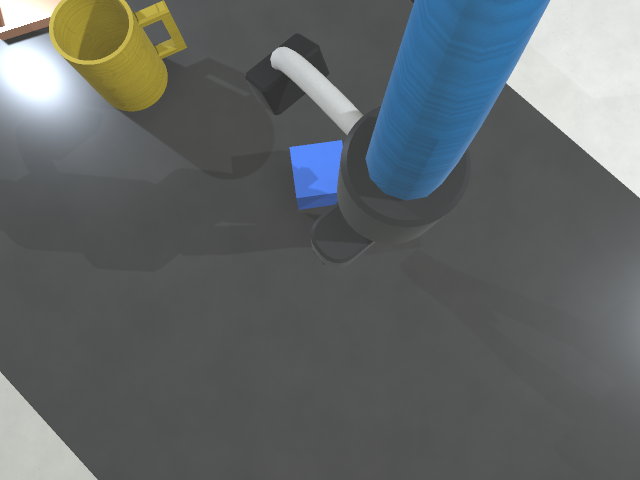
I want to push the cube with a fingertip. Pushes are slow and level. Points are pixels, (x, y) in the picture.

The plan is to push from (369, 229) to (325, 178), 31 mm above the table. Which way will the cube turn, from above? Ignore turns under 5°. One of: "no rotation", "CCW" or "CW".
CCW
